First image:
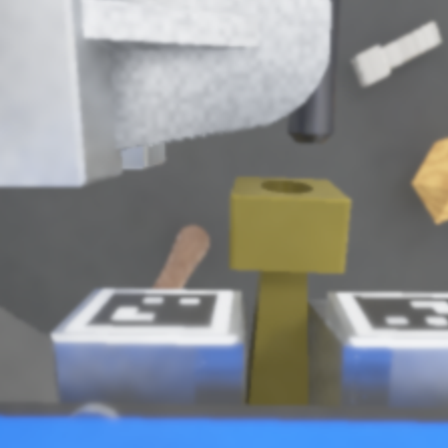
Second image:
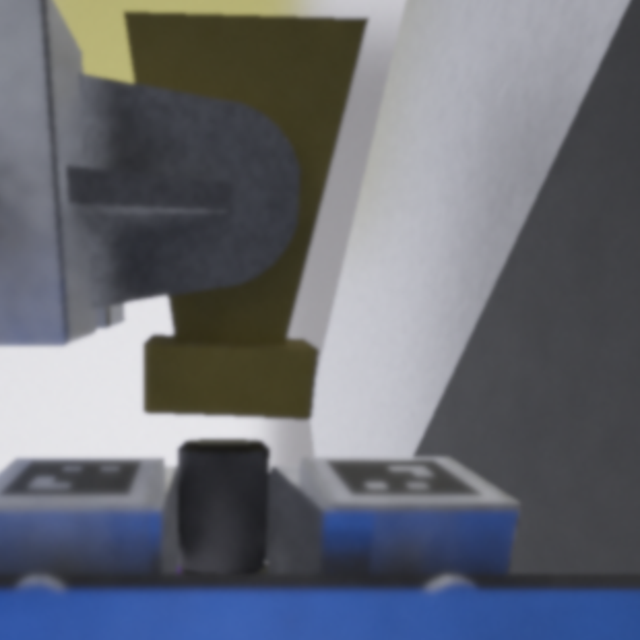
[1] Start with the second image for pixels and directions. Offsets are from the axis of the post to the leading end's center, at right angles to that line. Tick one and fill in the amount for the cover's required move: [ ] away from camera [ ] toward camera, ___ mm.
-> Away from camera, 3.0 mm

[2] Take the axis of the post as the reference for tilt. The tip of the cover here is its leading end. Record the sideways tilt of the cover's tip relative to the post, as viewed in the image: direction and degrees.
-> Left, 2°

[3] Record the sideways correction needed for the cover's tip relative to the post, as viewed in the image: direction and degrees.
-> Right, 2°

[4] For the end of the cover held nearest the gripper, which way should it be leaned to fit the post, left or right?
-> left
